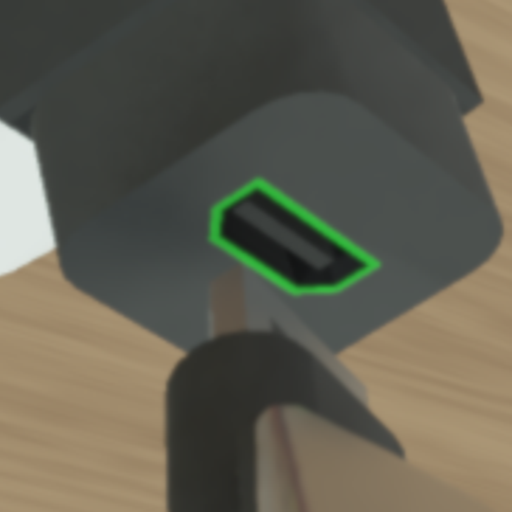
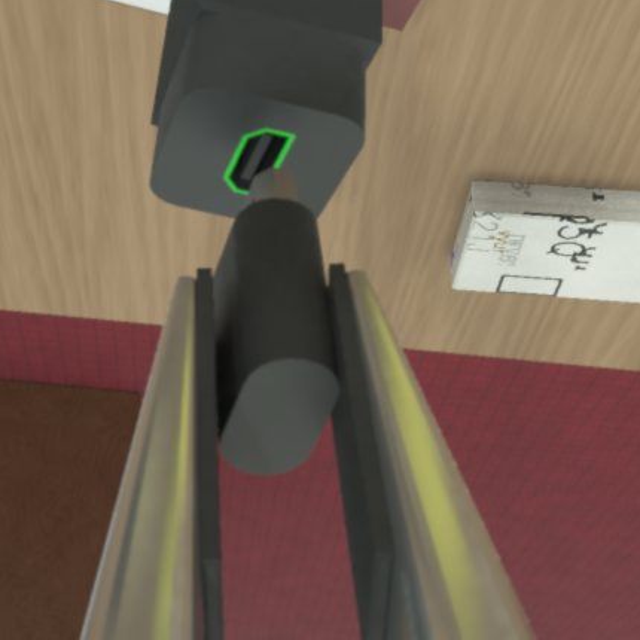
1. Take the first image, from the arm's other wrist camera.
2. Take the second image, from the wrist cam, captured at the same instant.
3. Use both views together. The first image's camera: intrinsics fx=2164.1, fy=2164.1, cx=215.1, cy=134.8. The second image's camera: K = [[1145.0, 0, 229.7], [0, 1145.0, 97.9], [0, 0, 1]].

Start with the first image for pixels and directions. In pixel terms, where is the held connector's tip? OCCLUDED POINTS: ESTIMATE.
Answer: (278,339)

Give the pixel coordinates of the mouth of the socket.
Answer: (286,244)

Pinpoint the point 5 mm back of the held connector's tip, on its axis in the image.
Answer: (283,387)

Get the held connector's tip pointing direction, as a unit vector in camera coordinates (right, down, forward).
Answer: [-0.03, -0.55, 0.83]

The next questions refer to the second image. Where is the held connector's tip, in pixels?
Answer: (259,208)

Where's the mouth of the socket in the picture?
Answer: (255,162)

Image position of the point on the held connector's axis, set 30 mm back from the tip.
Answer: (275,384)

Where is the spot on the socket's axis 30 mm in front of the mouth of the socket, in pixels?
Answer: (238,362)

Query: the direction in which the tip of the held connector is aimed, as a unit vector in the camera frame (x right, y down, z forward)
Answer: [-0.03, -0.55, 0.83]

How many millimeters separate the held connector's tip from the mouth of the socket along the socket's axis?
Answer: 11 mm

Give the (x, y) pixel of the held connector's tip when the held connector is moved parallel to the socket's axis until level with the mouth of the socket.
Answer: (265,141)

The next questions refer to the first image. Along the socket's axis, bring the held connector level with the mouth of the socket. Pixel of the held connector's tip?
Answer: (243,217)

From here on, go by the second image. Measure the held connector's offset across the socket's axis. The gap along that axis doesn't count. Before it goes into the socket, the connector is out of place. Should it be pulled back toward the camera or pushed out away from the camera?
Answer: Pushed out

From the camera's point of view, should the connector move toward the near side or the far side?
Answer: Toward the far side.

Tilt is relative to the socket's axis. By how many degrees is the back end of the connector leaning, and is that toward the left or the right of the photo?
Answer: 6°, toward the right.

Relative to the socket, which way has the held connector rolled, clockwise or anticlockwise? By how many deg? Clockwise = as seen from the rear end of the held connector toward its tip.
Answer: clockwise, 1°

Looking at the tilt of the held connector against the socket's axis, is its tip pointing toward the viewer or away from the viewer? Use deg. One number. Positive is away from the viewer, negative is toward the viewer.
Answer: 18

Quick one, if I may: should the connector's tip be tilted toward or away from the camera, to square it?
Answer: Toward
